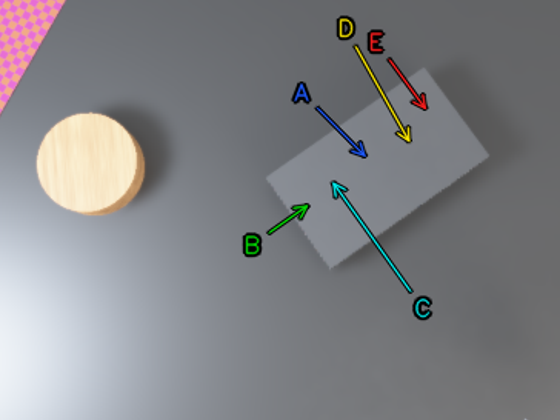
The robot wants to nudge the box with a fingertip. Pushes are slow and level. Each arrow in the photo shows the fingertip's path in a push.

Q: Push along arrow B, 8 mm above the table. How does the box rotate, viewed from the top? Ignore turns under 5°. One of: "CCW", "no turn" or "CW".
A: no turn
